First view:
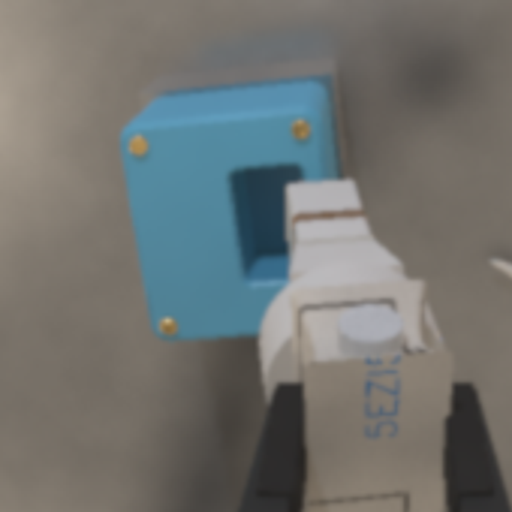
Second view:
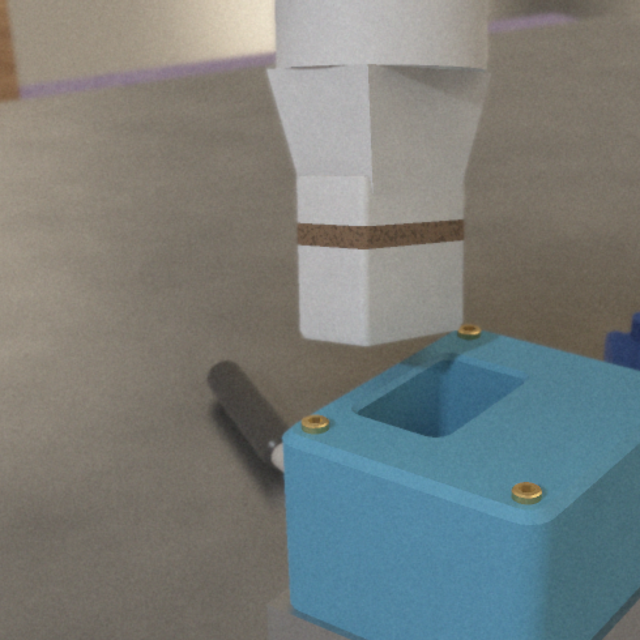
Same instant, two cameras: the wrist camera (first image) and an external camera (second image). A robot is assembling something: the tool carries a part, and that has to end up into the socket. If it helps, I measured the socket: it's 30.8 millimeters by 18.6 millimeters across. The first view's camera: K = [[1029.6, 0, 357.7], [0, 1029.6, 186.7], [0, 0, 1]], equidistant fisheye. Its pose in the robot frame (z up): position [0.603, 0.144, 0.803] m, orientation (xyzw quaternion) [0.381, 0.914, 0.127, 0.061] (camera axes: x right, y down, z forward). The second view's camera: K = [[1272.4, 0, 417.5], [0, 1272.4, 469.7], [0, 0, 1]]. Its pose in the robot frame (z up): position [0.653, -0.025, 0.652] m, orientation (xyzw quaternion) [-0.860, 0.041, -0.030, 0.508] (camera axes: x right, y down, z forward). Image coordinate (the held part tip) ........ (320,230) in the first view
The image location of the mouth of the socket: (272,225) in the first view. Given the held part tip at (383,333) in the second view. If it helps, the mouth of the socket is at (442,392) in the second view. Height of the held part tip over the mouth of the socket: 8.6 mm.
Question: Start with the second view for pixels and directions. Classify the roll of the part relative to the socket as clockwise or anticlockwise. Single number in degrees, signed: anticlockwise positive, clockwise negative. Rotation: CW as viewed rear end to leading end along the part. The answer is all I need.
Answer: -5

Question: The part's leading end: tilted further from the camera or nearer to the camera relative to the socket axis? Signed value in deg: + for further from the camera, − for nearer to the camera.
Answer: -14

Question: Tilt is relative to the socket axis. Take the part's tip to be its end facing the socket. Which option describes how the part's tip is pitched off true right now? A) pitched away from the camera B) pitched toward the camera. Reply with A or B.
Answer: B

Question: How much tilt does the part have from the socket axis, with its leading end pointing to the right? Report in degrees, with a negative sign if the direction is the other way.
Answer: 0

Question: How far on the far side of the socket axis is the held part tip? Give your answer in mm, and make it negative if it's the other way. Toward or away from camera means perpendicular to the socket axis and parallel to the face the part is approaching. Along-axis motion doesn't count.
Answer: 6.9

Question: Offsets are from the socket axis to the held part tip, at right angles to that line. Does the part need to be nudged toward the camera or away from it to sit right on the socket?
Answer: Toward it

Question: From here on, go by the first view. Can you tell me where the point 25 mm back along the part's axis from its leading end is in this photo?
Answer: (333,284)

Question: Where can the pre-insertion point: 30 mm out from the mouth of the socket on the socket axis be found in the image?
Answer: (260,266)

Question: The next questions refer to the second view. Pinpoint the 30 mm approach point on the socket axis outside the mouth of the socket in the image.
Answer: (445,233)

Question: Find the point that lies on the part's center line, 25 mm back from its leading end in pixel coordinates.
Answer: (382,194)

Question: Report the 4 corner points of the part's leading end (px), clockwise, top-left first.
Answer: (301,337), (398,322), (461,329), (366,346)

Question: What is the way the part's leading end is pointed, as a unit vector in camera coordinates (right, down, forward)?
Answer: [0.00, 0.97, 0.25]

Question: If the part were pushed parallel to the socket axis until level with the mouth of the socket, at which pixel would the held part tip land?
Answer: (383,376)

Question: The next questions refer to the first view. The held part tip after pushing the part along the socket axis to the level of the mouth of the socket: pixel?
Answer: (322,219)
